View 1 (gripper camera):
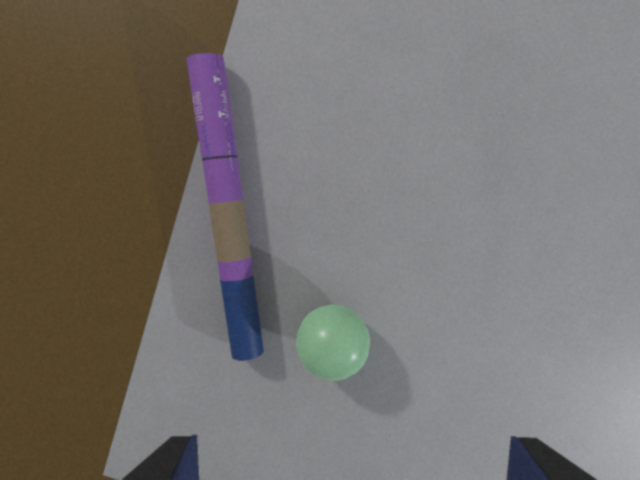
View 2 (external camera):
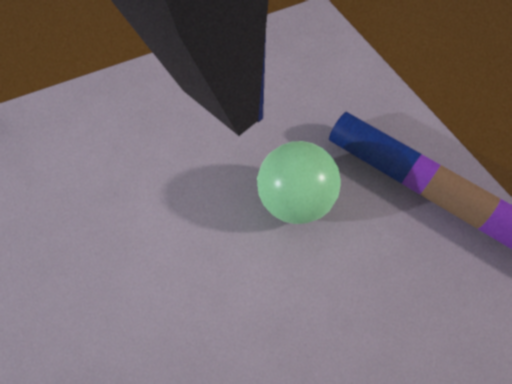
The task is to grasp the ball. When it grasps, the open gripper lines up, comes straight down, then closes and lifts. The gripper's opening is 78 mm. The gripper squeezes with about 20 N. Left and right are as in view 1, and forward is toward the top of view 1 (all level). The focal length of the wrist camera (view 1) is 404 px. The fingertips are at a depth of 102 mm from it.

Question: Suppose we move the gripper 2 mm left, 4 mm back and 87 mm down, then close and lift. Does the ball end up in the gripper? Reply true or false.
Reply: true

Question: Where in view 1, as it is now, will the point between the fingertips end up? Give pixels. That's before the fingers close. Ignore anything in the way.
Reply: [332, 335]
